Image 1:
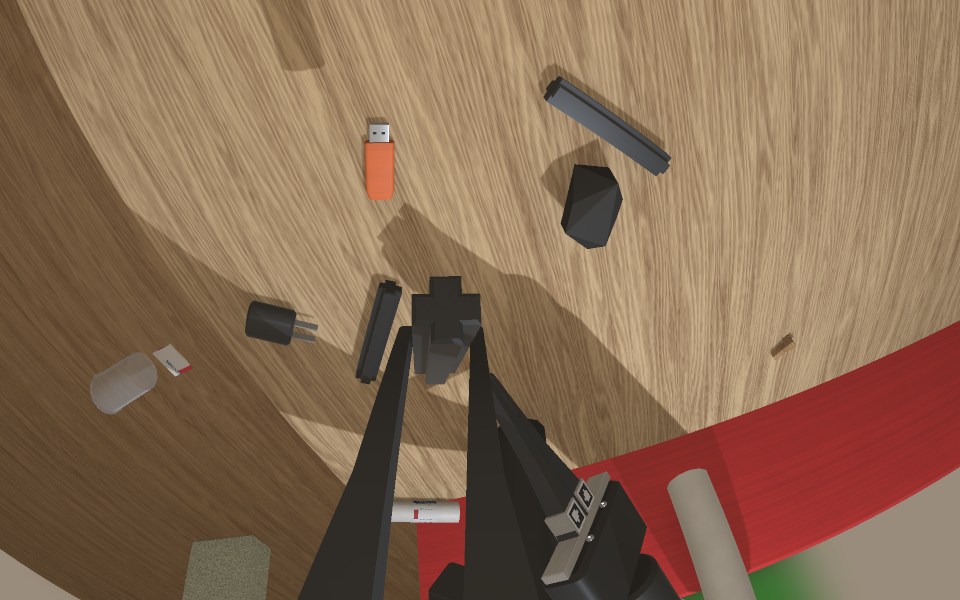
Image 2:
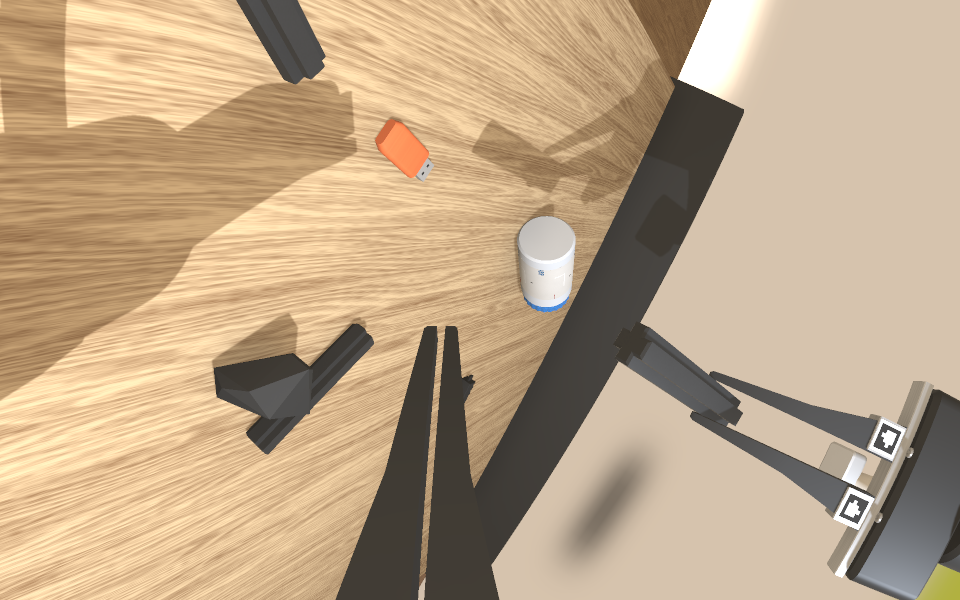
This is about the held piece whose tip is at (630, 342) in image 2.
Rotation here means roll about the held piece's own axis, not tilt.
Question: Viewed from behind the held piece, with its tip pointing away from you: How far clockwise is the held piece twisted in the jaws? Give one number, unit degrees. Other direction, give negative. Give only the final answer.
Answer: -3

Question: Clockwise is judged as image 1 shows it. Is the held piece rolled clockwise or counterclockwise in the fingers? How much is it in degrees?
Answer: Counterclockwise, 3°

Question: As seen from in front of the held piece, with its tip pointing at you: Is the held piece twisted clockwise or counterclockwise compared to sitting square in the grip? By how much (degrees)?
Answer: Clockwise, 3°

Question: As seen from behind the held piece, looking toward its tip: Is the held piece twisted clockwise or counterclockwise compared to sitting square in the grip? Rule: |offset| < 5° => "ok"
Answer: ok
